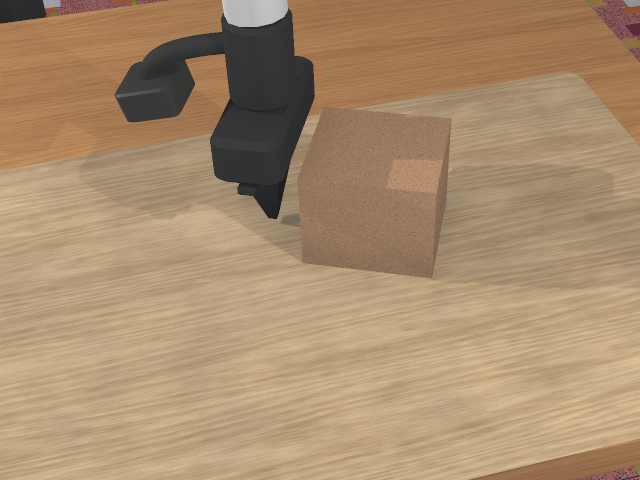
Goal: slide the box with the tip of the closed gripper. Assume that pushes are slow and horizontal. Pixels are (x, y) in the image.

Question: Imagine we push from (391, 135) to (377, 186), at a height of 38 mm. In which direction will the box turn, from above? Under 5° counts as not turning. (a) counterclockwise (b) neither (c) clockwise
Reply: b
